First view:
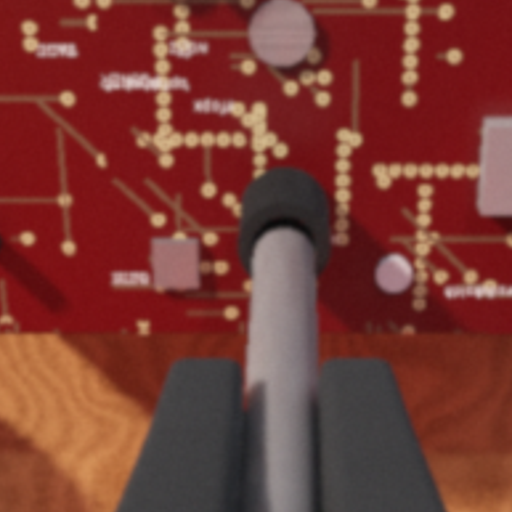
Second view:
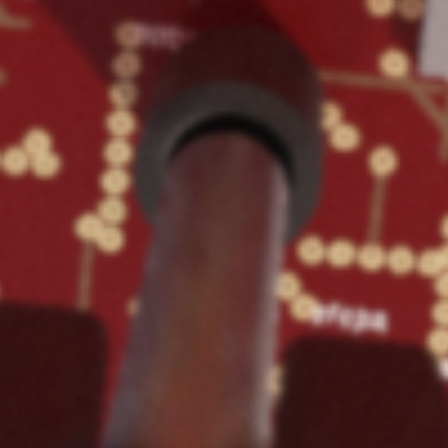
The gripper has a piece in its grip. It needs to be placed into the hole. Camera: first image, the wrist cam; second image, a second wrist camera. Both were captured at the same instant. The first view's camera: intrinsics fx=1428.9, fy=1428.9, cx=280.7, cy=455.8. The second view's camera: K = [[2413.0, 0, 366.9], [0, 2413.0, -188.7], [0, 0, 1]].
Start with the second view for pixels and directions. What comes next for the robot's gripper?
It's lined up and straight, so push it straight in.
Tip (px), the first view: (284, 257)
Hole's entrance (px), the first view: (284, 247)
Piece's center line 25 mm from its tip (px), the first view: (282, 355)
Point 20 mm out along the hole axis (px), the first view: (284, 320)
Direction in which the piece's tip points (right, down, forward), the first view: [0.01, -0.50, 0.86]
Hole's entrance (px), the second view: (227, 174)
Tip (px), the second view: (224, 193)
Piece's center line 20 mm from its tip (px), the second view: (202, 335)
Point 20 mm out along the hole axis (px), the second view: (205, 309)
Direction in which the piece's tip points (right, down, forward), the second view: [-0.01, -0.18, 0.98]
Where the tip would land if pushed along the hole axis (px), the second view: (227, 174)
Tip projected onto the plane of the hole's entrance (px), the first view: (284, 247)
